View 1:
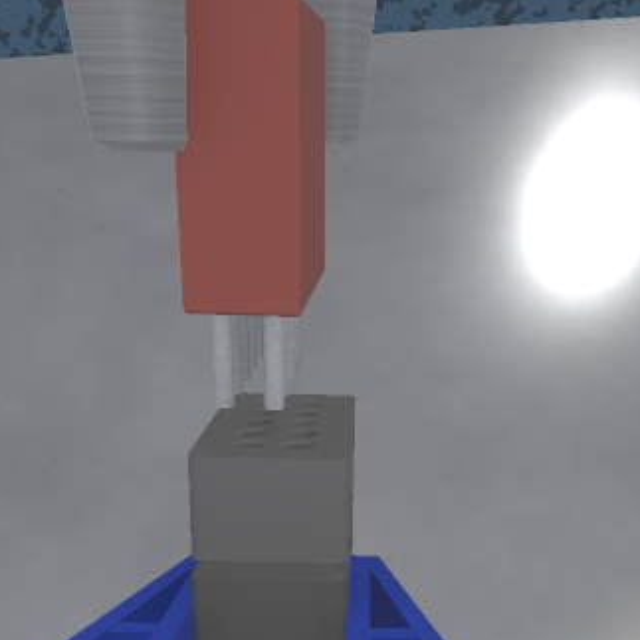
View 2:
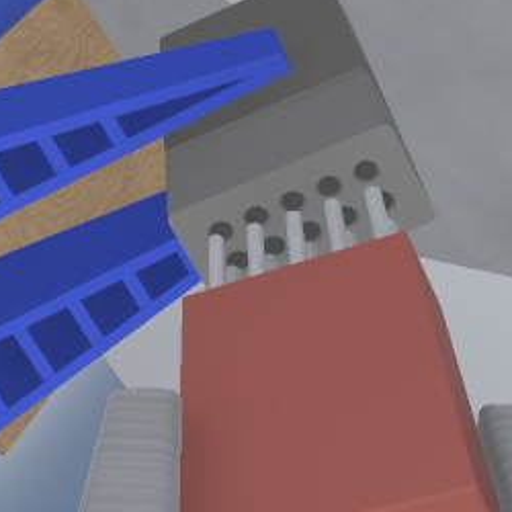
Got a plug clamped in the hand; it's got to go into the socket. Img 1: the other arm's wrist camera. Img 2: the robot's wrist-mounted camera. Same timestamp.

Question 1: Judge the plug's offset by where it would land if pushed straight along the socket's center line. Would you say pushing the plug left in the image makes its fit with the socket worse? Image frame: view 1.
Yes
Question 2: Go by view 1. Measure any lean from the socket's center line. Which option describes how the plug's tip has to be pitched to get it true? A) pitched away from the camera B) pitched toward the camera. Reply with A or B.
B
